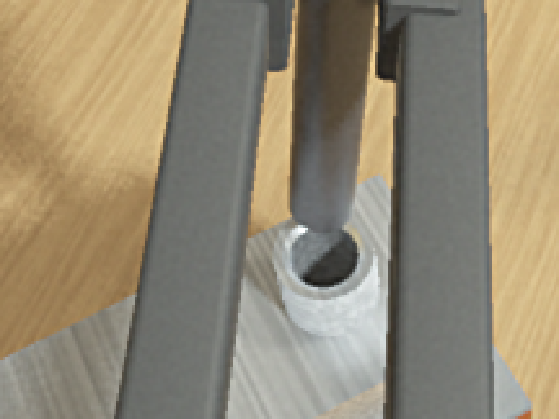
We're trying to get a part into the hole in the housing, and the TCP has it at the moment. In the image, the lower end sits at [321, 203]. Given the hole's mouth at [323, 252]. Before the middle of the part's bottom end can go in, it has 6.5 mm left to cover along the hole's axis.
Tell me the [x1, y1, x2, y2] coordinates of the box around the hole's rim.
[288, 221, 358, 284]
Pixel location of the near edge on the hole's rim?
[329, 284]
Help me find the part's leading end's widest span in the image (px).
66 px
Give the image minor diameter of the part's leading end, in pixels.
58 px
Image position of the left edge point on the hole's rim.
[289, 259]
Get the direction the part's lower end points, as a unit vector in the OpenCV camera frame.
[-0.01, 0.67, 0.74]
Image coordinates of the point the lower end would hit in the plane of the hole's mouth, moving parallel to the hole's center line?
[325, 228]
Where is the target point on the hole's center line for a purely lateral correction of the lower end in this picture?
[318, 228]
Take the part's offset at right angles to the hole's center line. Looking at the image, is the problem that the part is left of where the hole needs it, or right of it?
It's right of it.
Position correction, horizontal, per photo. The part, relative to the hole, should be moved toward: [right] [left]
Left
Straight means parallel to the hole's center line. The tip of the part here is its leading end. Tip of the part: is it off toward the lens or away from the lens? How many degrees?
Away from the lens, 2°
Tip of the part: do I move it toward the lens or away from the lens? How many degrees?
Toward the lens, 2°
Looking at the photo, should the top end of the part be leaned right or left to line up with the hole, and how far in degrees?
Left, 8°
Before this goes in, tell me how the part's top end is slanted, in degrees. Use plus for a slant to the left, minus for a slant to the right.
-8°
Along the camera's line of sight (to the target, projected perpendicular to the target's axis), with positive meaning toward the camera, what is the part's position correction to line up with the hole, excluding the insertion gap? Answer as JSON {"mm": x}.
{"mm": 3.6}
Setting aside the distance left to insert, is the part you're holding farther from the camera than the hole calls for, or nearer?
Farther
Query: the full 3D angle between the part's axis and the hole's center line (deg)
8°
